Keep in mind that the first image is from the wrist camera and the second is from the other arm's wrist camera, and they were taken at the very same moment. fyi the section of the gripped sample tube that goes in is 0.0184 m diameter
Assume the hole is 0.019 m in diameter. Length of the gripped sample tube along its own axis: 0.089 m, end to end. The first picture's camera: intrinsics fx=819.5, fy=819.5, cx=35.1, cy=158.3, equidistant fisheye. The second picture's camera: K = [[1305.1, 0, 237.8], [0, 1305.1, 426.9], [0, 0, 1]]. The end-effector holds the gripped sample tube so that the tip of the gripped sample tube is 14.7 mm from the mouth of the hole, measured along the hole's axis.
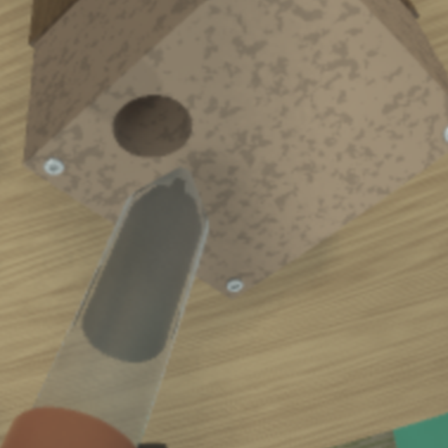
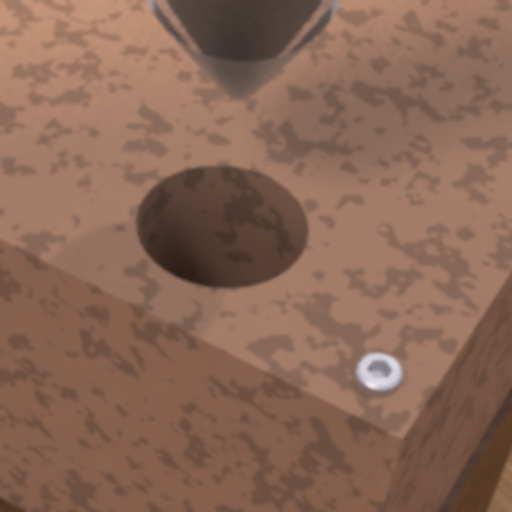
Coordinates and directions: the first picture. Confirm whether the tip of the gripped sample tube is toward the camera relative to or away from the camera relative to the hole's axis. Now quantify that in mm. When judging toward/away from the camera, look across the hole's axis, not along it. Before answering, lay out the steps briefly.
The first picture: tip at x=181, y=175, hole at x=152, y=127
The second picture: tip at x=239, y=80, hole at x=222, y=224
Let g be the gap along the axis, d the offset away from the first picture's camera, and s the offset to the right in the first picture
s ≈ 5.6 mm
In the first picture it looks 11.3 mm out along the axis: 0.63 g + 0.78 d - 0.02 s = 11.3
In the second picture it looks 0.6 mm across the axis (right is positive): 0.93 d - 0.37 s = 0.6
Solving: g = 14.6 mm, d = 2.9 mm
Final answer: Away, 2.9 mm
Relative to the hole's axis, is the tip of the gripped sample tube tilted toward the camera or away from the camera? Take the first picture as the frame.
Away
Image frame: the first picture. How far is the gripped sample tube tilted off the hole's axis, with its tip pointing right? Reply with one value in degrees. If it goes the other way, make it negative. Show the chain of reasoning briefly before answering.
Tip at x=181, y=175
50 mm back along its center line: x=122, y=335
If it were straight, that would be at x=201, y=361
The difference has a component of 76.0 px left
At about 5.57 px/mm, that's 76.0 / 5.57 = 13.6 mm
Its back end leans asin(13.6 / 50) = 16° that way, so its tip points right
Final answer: 16
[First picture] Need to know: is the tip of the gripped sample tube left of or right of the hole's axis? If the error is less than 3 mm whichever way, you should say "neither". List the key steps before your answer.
Tip at x=181, y=175, hole at x=152, y=127
Gap along the axis ≈ 14.7 mm
Pushed straight in, it lands at x=176, y=134
Its miss has a component of 23.6 px right
Scale that way ≈ 4.23 px/mm
Offset = 23.6 / 4.23 = 5.6 mm
Final answer: Right
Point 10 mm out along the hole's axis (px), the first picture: x=154, y=155
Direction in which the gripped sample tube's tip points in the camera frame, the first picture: [0.34, -0.55, 0.76]
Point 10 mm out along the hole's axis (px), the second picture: x=228, y=155
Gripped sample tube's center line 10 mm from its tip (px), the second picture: x=241, y=20
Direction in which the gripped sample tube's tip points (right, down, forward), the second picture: [-0.02, 0.33, 0.95]
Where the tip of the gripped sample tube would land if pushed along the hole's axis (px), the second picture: x=230, y=185
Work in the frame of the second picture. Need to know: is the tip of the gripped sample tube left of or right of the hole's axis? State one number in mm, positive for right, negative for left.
0.5
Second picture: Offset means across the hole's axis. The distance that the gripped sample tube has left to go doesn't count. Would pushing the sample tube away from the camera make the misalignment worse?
Yes
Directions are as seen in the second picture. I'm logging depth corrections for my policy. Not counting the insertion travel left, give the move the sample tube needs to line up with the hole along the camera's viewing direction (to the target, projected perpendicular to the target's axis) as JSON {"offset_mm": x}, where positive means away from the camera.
{"offset_mm": -6.2}
